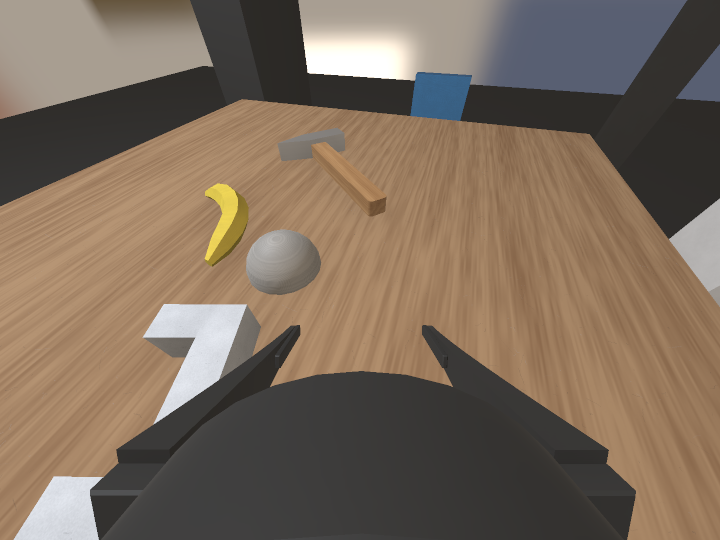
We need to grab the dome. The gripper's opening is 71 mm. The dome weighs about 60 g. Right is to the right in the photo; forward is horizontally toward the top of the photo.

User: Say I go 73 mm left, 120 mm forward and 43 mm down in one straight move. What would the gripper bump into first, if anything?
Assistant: The dome
